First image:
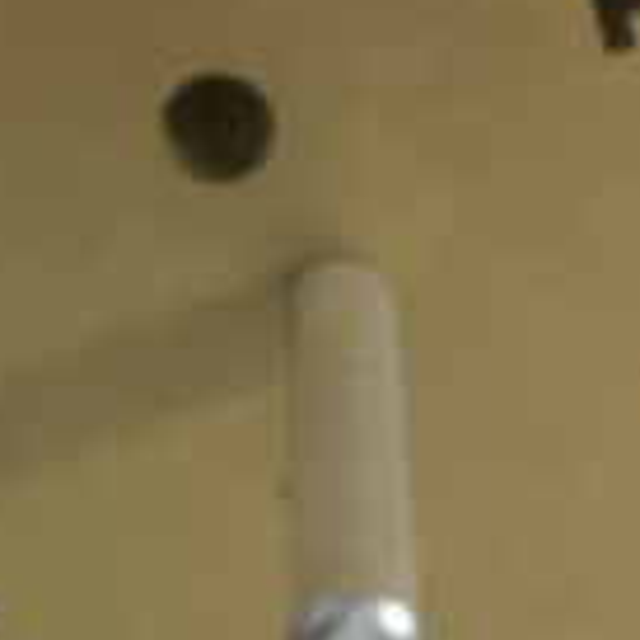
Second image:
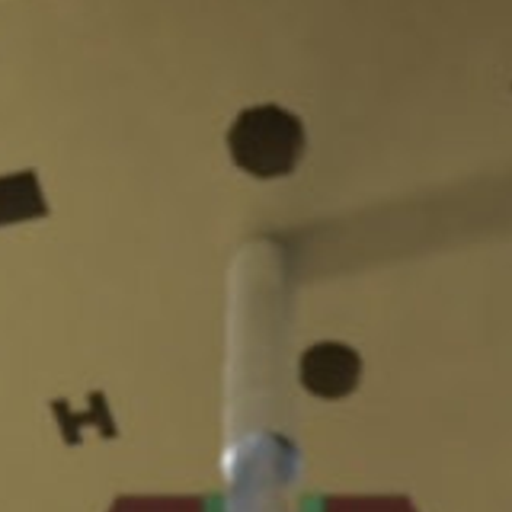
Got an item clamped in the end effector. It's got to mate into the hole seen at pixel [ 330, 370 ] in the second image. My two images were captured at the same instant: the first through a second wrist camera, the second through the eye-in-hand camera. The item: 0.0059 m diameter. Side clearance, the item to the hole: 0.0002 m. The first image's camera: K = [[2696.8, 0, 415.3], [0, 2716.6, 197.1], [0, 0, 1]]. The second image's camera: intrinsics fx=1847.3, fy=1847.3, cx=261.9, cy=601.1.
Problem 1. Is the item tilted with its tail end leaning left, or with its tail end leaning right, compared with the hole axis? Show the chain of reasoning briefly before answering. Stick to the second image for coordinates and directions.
Leading end at (262, 268)
30 mm back along its center line: (262, 436)
If it were straight, that would be at (240, 456)
The difference has a component of 20.7 px right
At about 13.12 px/mm, that's 20.7 / 13.12 = 1.6 mm
Its tail end leans asin(1.6 / 30) = 3° that way, so its leading end points left
So: Right

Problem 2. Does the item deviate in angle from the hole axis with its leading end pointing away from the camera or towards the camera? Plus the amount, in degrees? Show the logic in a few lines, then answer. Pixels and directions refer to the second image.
If it were straight, the item would be seen about 28° from end-on
It's seen about 25° from end-on
Its tail end leans 28 - 25 = 3° towards the camera, so its leading end points away from the camera
So: 3° away

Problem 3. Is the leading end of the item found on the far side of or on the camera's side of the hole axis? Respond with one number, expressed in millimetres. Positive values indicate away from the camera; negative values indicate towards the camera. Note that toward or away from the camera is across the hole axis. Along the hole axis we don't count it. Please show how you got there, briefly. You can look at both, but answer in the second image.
The second image: leading end at (262, 268), hole at (330, 370)
The first image: leading end at (339, 306), hole at (216, 129)
Let g be the gap along the axis, d the offset away from the second image's camera, and s the offset to the right in the second image
s ≈ -6.9 mm
In the second image it looks -8.8 mm out along the axis: 0.52 g + 0.85 d + 0.03 s = -8.8
In the first image it looks 10.3 mm out along the axis: 0.33 g - 0.94 d - 0.09 s = 10.3
Solving: g = 0.2 mm, d = -10.2 mm
So: -10.2

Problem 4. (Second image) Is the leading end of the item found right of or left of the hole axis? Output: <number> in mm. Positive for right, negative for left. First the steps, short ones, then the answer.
Leading end at (262, 268), hole at (330, 370)
Gap along the axis ≈ 0.3 mm
Pushed straight in, it lands at (262, 266)
Its miss has a component of 76.0 px left
Scale that way ≈ 10.98 px/mm
Offset = 76.0 / 10.98 = 6.9 mm
So: -6.9

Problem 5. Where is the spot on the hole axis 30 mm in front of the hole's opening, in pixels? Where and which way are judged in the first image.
(236, 352)

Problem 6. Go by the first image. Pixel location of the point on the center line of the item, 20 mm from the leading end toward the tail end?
(347, 488)

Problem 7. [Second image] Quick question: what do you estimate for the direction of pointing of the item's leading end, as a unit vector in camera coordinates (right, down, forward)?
[0.00, -0.57, 0.82]

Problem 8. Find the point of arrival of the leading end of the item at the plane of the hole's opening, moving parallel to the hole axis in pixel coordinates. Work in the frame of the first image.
(339, 303)
